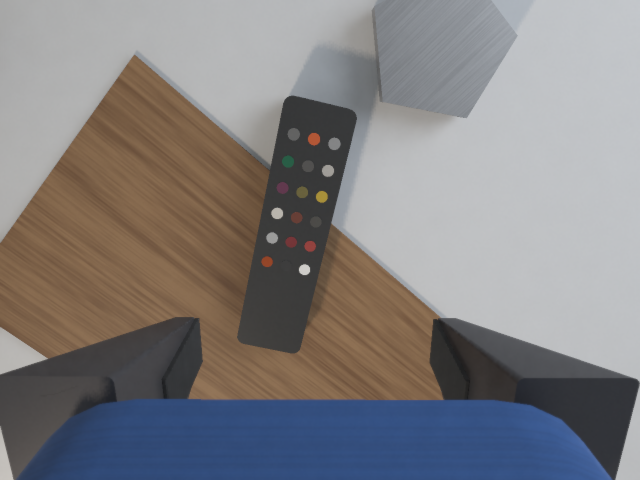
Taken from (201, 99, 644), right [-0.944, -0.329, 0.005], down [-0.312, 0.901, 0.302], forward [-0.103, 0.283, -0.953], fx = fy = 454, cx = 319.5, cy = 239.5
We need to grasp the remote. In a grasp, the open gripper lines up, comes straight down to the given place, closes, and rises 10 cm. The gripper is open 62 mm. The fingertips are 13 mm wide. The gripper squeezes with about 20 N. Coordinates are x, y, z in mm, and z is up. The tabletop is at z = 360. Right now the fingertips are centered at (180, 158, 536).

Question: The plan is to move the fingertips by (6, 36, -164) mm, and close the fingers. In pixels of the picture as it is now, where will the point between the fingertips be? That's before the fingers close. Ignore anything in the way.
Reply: (289, 251)

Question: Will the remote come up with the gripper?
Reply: Yes.

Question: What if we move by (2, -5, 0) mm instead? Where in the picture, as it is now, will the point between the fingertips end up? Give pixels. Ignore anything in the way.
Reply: (316, 321)

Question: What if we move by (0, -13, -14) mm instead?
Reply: (331, 277)
